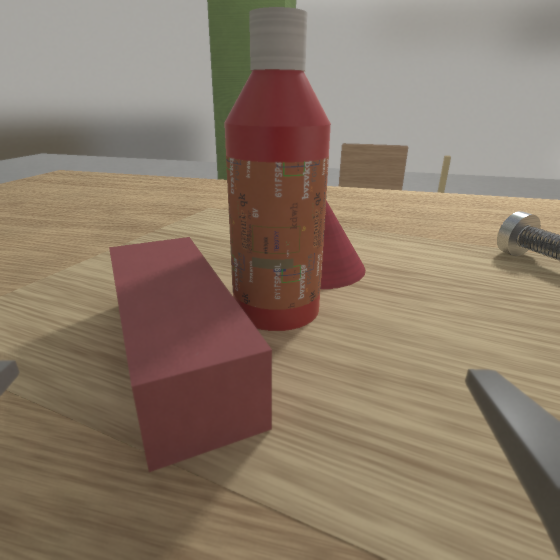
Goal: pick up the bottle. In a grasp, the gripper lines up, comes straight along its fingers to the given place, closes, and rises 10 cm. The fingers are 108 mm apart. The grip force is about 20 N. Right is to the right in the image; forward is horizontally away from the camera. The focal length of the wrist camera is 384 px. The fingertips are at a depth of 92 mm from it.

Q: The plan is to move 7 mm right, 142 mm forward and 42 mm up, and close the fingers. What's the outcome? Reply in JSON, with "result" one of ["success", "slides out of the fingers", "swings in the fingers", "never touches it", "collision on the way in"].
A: {"result": "success"}

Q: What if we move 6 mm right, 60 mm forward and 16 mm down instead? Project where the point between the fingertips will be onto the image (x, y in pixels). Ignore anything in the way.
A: [272, 305]

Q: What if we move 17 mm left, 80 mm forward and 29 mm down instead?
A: [222, 308]
